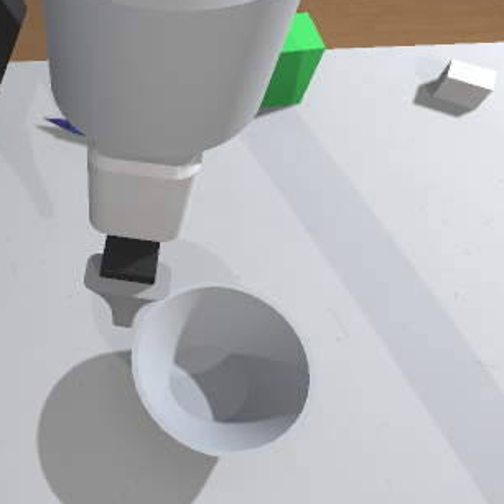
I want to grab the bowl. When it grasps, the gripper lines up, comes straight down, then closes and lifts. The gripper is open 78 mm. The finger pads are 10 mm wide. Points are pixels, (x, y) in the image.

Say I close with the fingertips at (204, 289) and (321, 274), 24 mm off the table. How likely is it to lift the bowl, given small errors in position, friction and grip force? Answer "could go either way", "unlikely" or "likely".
unlikely
